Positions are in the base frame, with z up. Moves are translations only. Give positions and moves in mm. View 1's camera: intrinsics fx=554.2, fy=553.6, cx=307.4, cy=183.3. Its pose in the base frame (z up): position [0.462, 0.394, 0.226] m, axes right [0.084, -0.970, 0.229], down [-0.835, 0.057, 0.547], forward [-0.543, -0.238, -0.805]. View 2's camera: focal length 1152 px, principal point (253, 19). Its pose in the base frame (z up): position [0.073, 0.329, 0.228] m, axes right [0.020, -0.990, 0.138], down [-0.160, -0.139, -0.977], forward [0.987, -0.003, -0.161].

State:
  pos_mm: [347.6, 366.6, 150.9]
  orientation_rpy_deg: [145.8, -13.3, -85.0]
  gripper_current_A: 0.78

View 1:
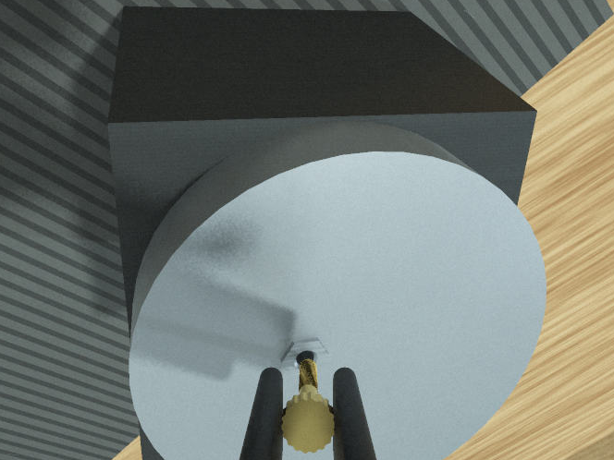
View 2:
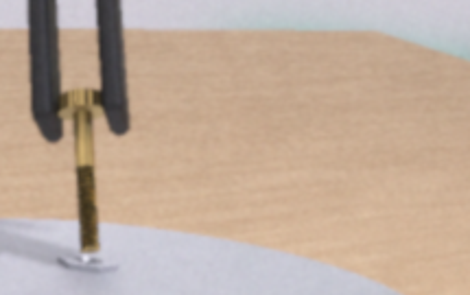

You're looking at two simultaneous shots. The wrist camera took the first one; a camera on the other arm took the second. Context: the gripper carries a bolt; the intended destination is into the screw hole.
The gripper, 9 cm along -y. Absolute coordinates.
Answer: [347.6, 276.6, 150.9]
